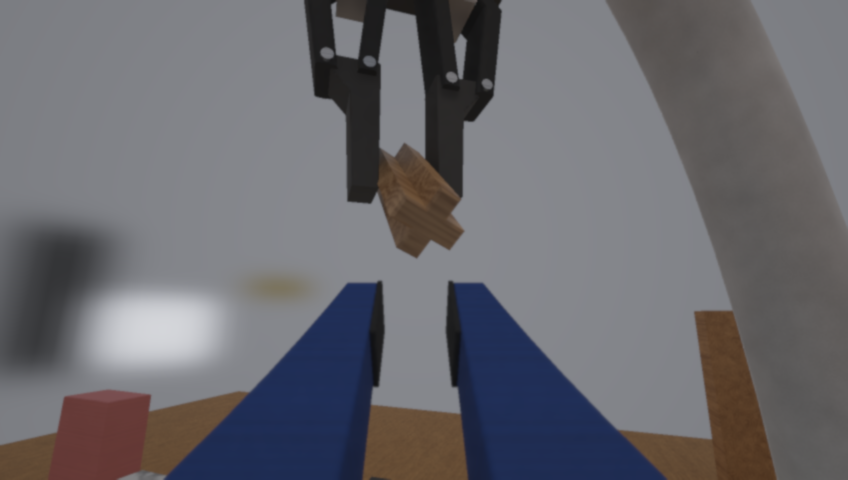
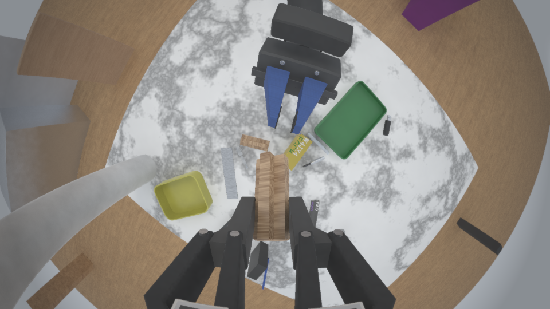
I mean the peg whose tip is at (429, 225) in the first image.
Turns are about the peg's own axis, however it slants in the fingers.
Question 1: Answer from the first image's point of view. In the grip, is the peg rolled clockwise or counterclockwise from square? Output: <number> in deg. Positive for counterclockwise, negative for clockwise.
-26
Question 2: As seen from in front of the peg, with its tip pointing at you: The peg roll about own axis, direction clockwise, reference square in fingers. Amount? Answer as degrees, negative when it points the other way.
26
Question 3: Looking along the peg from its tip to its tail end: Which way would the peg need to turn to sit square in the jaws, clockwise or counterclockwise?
counterclockwise
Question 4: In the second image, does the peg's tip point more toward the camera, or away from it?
away
